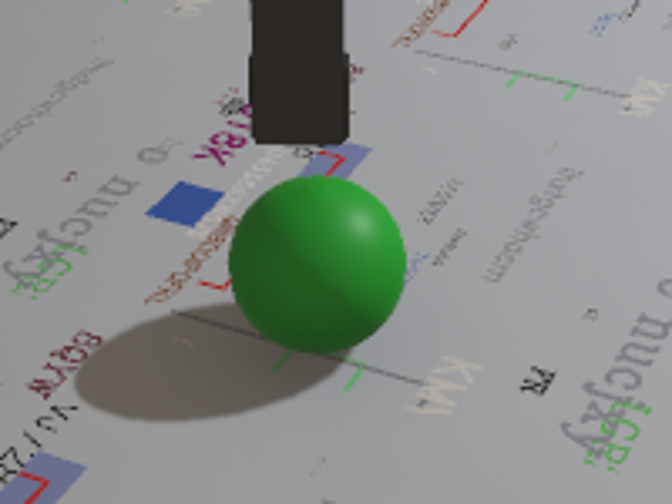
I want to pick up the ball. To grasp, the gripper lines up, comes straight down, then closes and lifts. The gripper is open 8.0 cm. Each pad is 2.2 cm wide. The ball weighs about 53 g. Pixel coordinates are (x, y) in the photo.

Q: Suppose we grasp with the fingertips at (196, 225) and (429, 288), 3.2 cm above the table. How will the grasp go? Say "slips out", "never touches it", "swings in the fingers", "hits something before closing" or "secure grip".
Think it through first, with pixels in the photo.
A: Way in: clear.
The fingers overlap it by 2.3 cm from their tips.
Width at the pads: 5.3 cm
Once gripped, the pads press on it about 10° from head-on.
Weight: about 53 g
Center of mass: (317, 264), 0.3 cm horizontally from the middle of where it's gripped
The pads can hold that.
Answer: secure grip
